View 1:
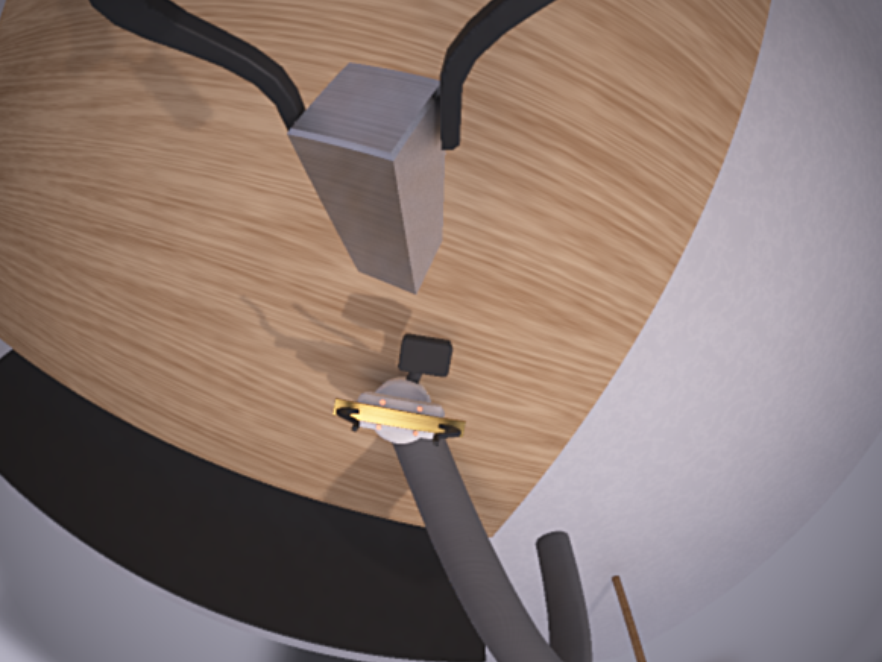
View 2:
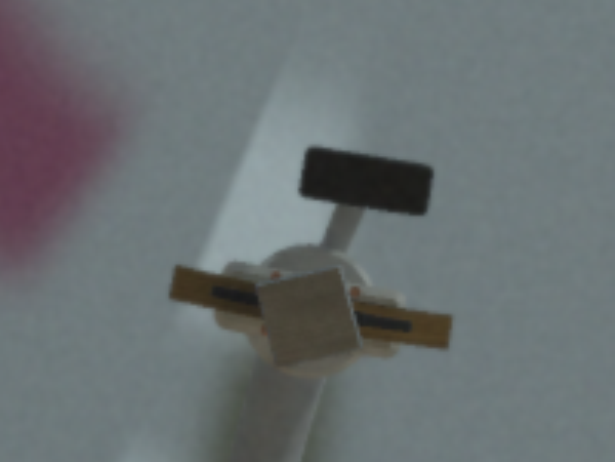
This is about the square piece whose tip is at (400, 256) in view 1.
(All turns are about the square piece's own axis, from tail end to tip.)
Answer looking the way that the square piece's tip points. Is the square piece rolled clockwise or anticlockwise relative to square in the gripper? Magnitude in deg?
24° clockwise
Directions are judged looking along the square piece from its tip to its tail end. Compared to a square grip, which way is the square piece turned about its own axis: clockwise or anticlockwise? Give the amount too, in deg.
24° anticlockwise
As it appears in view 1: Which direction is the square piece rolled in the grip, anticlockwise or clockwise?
clockwise
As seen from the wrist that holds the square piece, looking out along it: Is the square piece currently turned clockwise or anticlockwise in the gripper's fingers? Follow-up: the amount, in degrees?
24° clockwise
